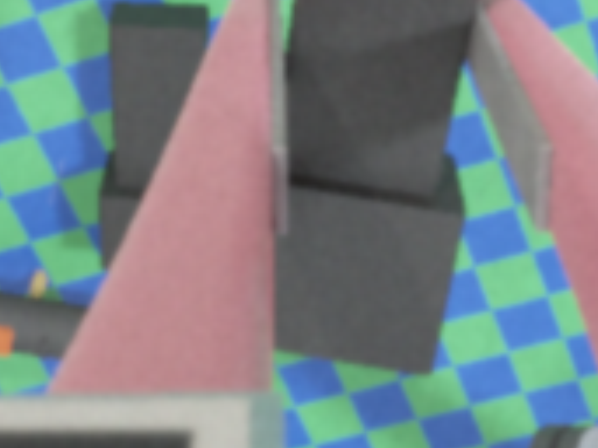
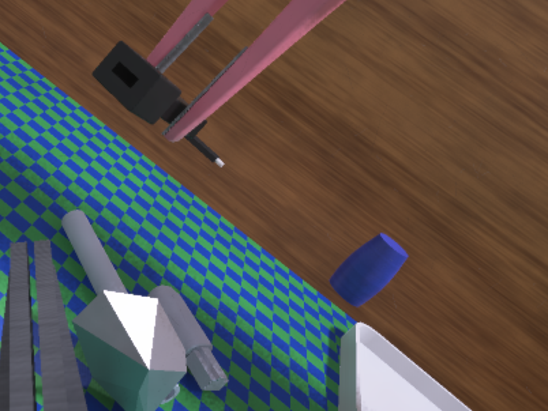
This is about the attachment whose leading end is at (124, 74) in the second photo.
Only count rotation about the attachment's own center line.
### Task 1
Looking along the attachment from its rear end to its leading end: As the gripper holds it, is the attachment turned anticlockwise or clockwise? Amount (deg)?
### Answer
Clockwise, 2.8°
